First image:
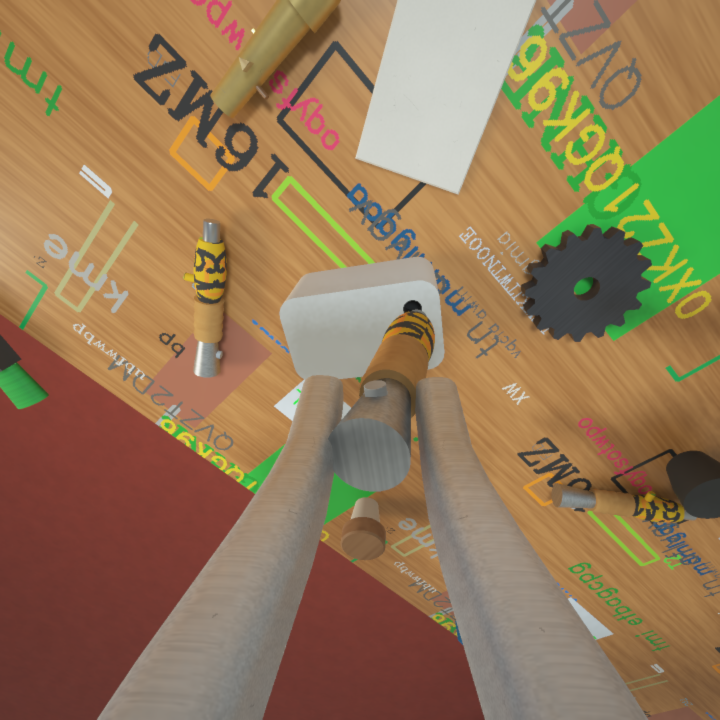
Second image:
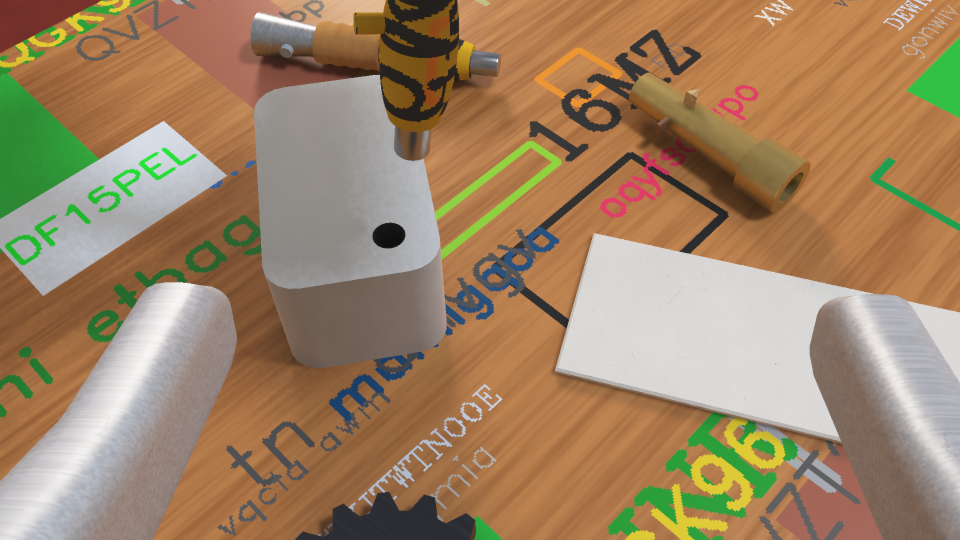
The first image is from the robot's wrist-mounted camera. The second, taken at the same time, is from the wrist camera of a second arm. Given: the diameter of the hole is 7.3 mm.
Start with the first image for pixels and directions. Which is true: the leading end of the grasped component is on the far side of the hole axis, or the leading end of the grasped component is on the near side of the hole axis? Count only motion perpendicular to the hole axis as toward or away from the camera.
Near side
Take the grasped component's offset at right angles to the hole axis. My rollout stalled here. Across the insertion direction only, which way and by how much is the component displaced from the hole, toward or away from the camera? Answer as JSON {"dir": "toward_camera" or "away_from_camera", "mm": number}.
{"dir": "toward_camera", "mm": 6.9}
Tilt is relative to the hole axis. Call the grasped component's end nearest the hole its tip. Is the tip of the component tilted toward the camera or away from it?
away
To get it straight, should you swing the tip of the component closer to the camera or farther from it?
closer
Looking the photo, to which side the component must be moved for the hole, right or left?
Left
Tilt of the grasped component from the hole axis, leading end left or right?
Right
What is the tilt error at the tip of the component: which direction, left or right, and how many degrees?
Right, 7°
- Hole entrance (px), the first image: [412, 308]
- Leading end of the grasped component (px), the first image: [416, 320]
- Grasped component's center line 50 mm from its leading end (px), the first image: [392, 385]
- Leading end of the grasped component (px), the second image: [411, 149]
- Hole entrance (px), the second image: [388, 235]
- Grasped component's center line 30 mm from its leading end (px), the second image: [421, 9]
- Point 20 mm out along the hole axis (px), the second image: [379, 172]
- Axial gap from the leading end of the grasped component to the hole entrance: 26.8 mm
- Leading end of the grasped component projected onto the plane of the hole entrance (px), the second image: [421, 236]
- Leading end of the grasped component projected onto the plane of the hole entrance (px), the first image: [415, 291]
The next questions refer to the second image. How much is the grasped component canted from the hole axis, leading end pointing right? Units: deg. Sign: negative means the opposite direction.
-8
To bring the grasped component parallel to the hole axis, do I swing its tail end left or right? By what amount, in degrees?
Left, 8°
